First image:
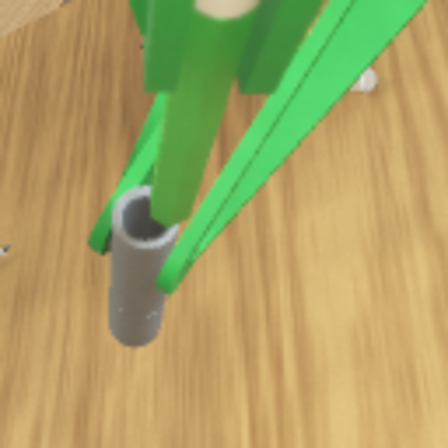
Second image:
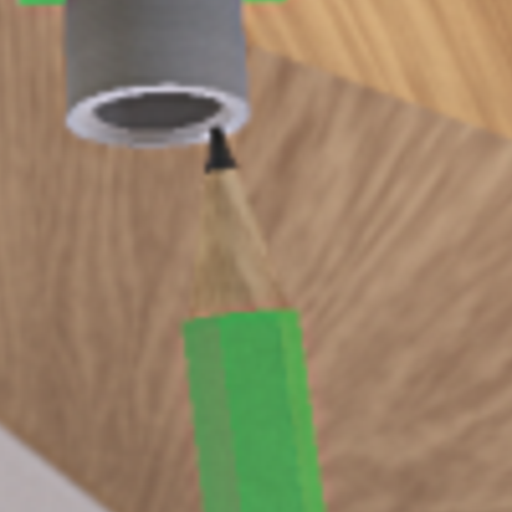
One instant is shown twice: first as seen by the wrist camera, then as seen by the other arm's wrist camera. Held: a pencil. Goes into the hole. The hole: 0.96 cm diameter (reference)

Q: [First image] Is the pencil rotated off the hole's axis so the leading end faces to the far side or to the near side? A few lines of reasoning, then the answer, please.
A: Leading end at [166, 222]
50 mm back along its center line: [182, 153]
If it were straight, that would be at [184, 99]
The difference has a component of 51.3 px to the near side
At about 5.66 px/mm, that's 51.3 / 5.66 = 9.1 mm
Its rear end leans asin(9.1 / 50) = 10° that way, so its leading end points to the far side
Answer: far side
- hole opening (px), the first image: [145, 217]
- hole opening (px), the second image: [157, 118]
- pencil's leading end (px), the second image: [216, 126]
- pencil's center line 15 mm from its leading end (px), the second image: [241, 331]
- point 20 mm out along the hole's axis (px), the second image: [170, 386]
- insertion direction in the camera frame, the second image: [-0.01, -0.94, 0.35]
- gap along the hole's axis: 1.0 mm
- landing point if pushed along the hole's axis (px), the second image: [215, 113]
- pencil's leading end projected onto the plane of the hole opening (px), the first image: [165, 224]
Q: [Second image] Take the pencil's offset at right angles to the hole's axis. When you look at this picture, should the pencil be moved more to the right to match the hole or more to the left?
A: left
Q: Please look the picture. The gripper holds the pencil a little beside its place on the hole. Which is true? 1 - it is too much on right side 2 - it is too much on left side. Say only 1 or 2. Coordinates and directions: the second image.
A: 1
